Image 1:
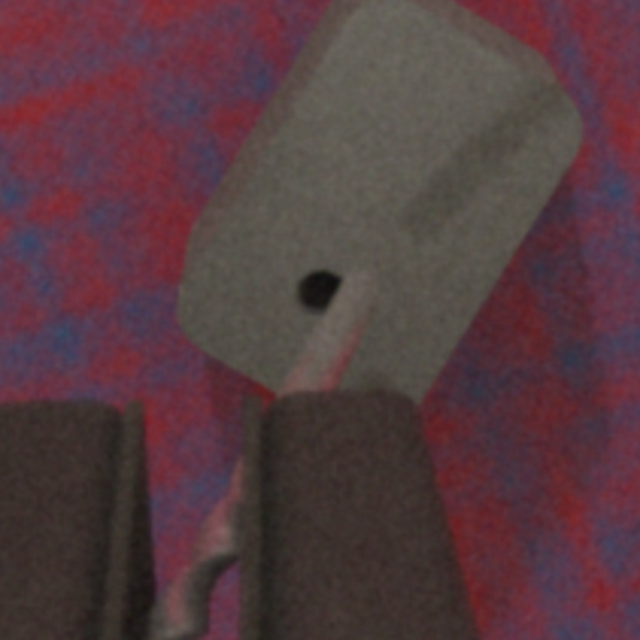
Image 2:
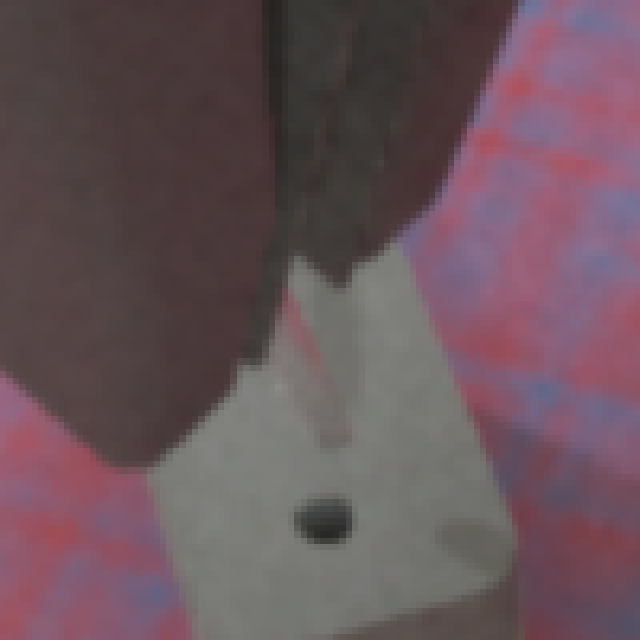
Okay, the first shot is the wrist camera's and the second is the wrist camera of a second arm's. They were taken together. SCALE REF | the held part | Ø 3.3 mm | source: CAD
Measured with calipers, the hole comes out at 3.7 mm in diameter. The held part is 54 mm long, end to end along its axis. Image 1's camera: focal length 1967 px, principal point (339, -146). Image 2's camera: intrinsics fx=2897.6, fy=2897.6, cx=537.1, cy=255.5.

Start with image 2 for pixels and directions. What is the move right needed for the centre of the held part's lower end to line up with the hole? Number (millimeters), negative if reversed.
-1.0
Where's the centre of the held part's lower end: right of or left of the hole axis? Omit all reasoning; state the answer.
Right
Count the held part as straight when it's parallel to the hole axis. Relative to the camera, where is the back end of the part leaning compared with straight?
Toward the camera
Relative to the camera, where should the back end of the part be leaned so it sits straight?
Away from the camera
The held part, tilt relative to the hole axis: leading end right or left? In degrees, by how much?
Right, 8°
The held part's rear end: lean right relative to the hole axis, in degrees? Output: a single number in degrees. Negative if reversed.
-8
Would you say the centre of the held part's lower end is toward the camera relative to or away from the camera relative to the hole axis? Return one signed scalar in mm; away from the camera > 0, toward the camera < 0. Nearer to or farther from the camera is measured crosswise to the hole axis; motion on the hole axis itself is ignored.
3.5
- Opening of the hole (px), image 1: (322, 294)
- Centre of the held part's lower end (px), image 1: (363, 289)
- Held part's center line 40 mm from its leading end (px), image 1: (210, 568)
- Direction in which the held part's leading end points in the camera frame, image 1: [0.23, -0.18, 0.96]
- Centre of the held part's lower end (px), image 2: (330, 430)
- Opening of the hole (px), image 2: (327, 518)
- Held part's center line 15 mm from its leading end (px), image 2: (283, 338)
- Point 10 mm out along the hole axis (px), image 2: (314, 427)
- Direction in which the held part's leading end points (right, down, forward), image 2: [0.12, 0.42, 0.90]
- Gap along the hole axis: 4.8 mm
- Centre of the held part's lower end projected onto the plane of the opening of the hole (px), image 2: (336, 472)
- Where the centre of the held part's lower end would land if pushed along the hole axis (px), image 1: (361, 269)
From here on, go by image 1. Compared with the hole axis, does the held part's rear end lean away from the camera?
Yes
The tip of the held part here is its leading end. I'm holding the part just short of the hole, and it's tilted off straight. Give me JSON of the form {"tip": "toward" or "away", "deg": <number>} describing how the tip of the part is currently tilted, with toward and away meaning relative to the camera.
{"tip": "toward", "deg": 4}
